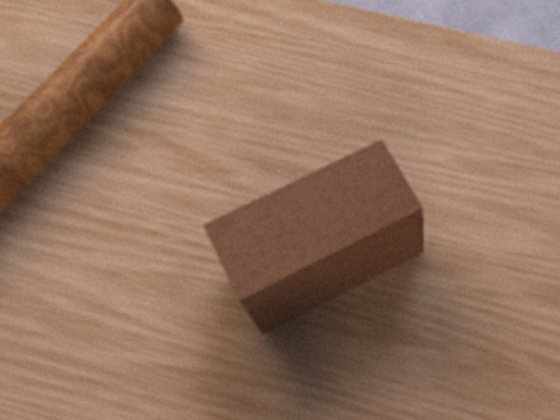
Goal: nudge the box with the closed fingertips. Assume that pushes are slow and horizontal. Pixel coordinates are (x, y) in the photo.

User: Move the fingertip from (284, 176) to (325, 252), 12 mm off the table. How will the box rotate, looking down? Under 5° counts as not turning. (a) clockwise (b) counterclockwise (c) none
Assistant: c
